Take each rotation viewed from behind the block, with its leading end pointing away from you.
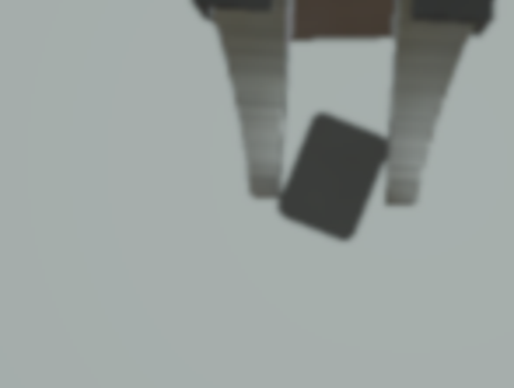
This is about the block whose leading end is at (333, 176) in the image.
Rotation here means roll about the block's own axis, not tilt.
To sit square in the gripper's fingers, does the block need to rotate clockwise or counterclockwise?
clockwise

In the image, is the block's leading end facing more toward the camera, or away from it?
toward
